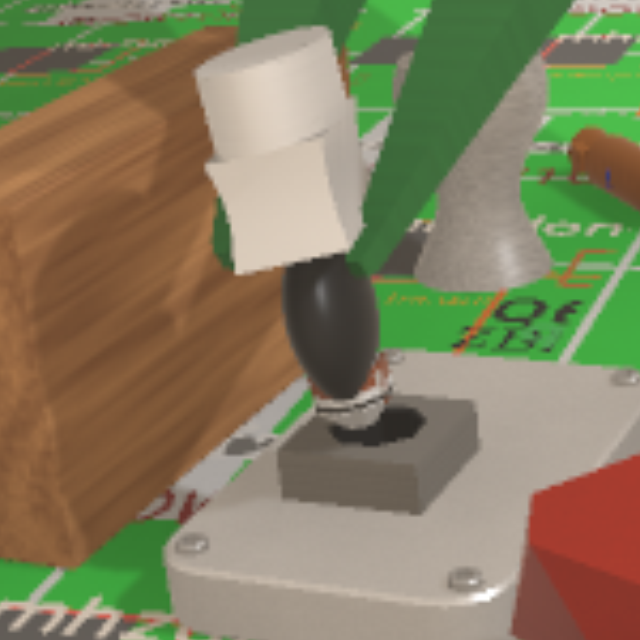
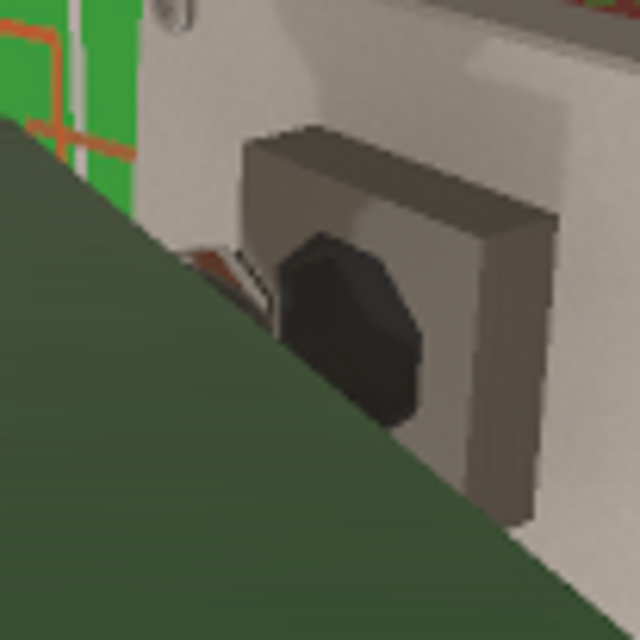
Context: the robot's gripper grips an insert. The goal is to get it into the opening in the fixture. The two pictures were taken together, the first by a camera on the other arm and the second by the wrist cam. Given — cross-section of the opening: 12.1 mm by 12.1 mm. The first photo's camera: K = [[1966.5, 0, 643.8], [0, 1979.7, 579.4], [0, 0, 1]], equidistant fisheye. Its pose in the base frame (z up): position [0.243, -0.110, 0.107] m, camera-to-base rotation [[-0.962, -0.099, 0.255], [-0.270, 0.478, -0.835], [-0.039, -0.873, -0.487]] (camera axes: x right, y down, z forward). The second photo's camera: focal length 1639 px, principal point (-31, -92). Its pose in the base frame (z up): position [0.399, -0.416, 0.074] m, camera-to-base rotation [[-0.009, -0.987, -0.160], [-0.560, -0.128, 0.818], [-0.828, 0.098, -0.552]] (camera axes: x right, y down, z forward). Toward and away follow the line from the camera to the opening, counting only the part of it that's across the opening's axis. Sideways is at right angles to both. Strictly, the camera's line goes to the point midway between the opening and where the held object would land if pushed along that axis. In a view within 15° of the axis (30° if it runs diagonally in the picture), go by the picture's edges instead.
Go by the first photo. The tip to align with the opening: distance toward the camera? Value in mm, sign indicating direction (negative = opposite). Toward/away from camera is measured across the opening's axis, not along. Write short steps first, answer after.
The first photo: tip at (361, 422), opening at (377, 425)
The second photo: tip at (255, 323), opening at (344, 336)
Let g be the gap along the axis, d the offset away from the first photo's camera, and s the offset to the right in the first photo
s ≈ -2.1 mm
In the first photo it looks 0.6 mm out along the axis: 0.91 g + 0.41 d = 0.6
In the second photo it looks 5.5 mm out along the axis: 0.74 g - 0.67 d + 0.08 s = 5.5
Solving: g = 3.0 mm, d = -5.2 mm
Answer: -5.2
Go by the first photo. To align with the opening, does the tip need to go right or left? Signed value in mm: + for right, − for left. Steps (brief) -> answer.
Tip at (361, 422), opening at (377, 425)
Gap along the axis ≈ 3.0 mm
Pushed straight in, it lands at (363, 442)
Its miss has a component of 15.1 px left
Scale that way ≈ 7.09 px/mm
Offset = 15.1 / 7.09 = 2.1 mm
Answer: 2.1
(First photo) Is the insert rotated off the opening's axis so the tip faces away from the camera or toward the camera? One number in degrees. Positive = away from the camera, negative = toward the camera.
-6
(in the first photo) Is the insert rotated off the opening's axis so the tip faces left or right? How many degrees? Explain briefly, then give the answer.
Tip at (361, 422)
50 mm back along its center line: (268, 73)
If it were straight, that would be at (325, 70)
The difference has a component of 57.6 px left
At about 7.64 px/mm, that's 57.6 / 7.64 = 7.5 mm
Its rear end leans asin(7.5 / 50) = 9° that way, so its tip points right
Answer: 9 degrees right
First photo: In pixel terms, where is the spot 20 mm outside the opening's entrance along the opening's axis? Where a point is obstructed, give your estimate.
(363, 292)
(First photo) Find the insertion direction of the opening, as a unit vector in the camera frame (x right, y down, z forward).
[0.04, 0.87, 0.49]
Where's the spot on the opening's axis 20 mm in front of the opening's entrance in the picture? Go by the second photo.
(119, 414)
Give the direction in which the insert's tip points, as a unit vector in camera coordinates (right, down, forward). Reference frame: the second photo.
[0.80, 0.08, 0.60]
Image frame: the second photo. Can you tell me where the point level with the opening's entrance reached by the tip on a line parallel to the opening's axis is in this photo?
(286, 313)
